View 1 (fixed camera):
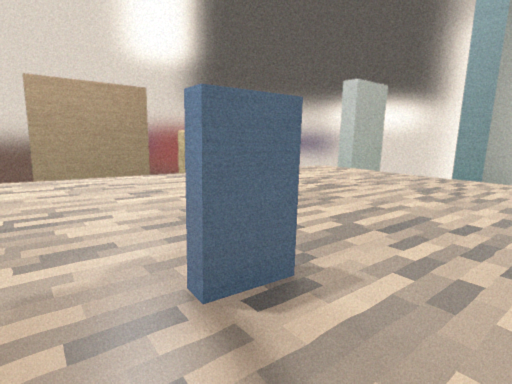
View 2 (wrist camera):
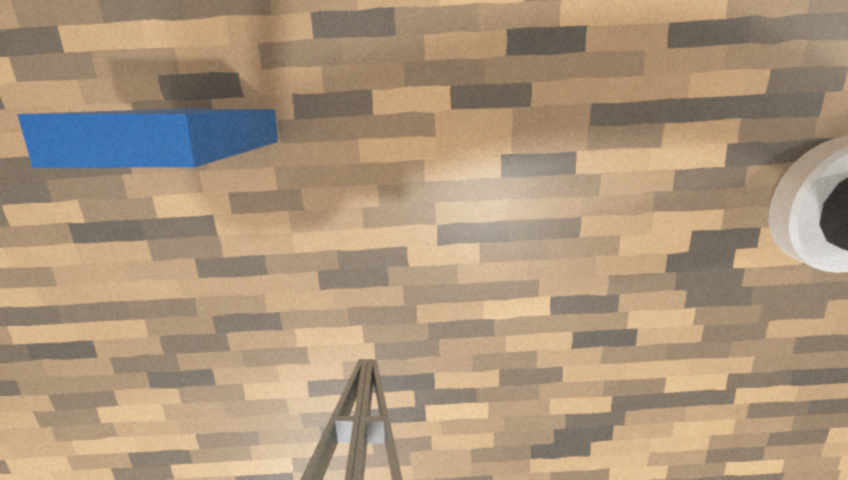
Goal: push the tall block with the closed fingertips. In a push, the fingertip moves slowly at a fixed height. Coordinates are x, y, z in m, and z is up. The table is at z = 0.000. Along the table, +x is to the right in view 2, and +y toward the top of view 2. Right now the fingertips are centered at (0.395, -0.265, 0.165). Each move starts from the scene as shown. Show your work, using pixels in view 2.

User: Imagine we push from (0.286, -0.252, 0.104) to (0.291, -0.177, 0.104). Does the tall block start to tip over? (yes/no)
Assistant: Center of mass: (180, 131)
Path: (133, 263) to (106, 84)
The push is 0.104 m up, and the edge of the base is 0.010 m past the center of mass.
Tipping takes table friction over about 0.1, and most tables have more.
Answer: yes

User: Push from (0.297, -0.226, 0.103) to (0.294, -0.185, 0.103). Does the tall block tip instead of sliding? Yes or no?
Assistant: Center of mass: (180, 131)
Path: (147, 206) to (120, 104)
The push is 0.103 m up, and the edge of the base is 0.011 m past the center of mass.
Tipping takes table friction over about 0.1, and most tables have more.
Answer: Yes
